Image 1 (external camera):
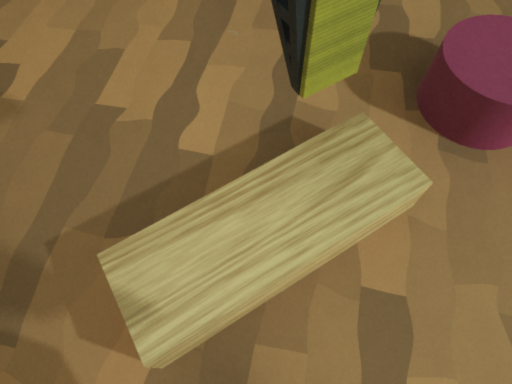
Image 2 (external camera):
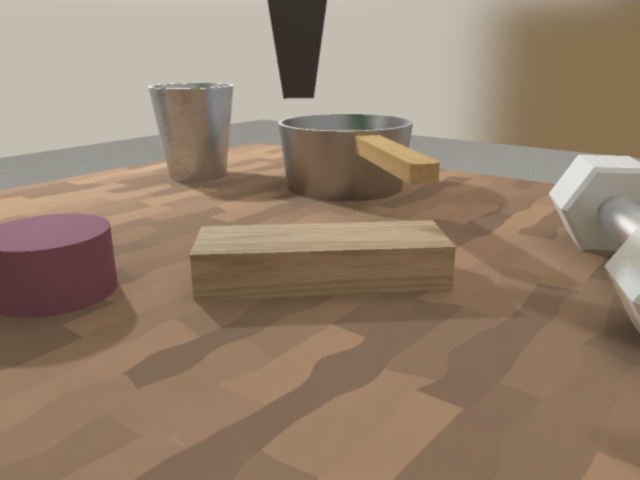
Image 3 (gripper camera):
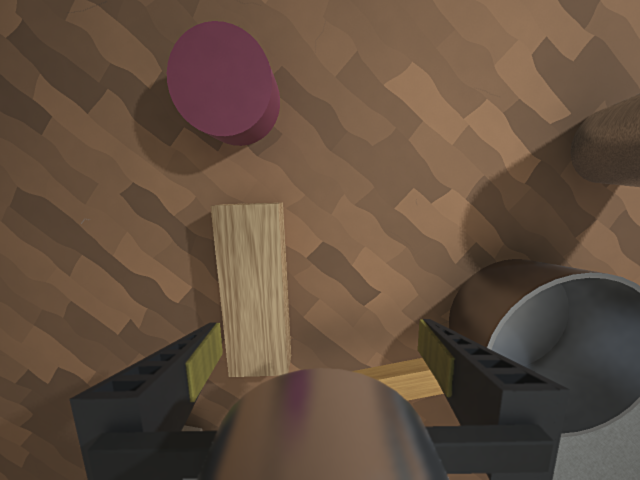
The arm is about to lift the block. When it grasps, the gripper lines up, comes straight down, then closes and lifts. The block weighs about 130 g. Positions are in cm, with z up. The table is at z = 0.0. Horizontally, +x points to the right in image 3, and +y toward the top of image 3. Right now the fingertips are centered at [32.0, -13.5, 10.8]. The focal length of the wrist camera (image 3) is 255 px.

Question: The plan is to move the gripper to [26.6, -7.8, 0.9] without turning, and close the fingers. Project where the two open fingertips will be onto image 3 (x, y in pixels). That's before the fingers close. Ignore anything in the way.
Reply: [196, 210] and [314, 208]

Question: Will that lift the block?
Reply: Yes.

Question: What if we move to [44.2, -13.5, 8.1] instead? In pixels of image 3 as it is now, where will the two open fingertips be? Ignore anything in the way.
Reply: [438, 312] and [600, 309]

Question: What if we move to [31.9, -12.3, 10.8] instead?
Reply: [217, 315] and [417, 311]

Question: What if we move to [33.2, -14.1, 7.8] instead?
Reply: [259, 319] and [418, 316]

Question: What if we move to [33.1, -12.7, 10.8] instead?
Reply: [243, 322] and [442, 319]
